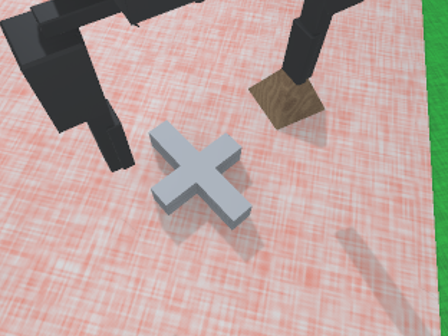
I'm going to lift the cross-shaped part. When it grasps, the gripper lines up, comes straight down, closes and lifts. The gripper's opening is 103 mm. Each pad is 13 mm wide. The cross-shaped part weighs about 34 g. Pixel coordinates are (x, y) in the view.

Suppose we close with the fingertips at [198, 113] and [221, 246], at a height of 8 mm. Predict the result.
It's held firmly, and lifts cleanly.
